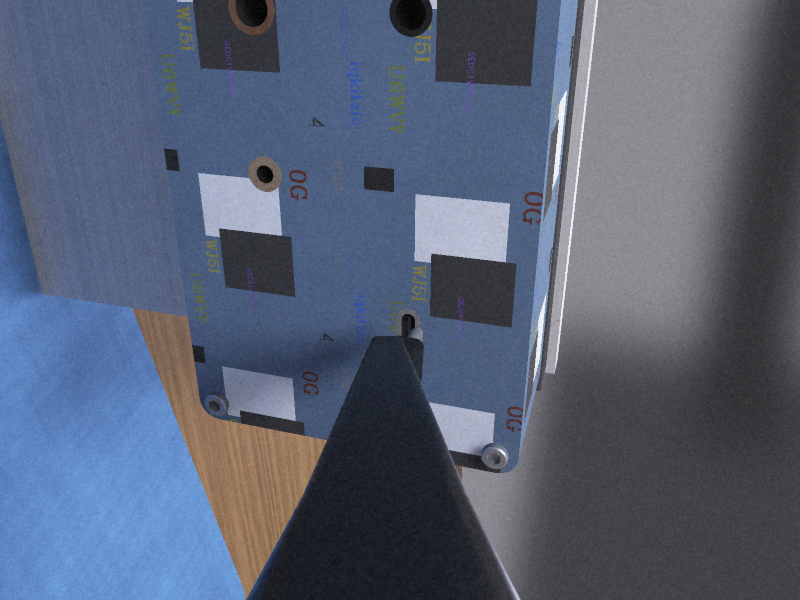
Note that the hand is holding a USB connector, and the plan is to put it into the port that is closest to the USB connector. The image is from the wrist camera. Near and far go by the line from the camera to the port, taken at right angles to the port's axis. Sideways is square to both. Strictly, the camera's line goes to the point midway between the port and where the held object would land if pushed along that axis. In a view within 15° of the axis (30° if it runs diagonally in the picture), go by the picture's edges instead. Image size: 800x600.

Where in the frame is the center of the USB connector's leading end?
(416,344)
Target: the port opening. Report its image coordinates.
(408,331)
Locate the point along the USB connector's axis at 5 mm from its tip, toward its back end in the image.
(410,354)
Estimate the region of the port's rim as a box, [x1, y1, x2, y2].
[401, 313, 415, 348]
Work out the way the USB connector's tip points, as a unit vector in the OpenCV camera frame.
[0.29, -0.36, 0.88]
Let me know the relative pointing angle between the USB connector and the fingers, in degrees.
18
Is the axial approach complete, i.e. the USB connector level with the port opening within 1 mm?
No
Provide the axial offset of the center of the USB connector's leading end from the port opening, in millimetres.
7.1
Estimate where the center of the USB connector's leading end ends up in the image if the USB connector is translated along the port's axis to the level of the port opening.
(425,329)
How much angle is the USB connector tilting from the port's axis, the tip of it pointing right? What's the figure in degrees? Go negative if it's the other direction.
2
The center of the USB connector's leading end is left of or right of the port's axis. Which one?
Right
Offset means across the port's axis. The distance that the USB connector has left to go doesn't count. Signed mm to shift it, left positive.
3.0 mm
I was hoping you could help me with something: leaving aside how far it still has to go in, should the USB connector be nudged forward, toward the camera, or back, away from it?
back
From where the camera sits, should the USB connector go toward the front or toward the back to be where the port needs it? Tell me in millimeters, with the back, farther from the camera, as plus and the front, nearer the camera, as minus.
+2.9 mm
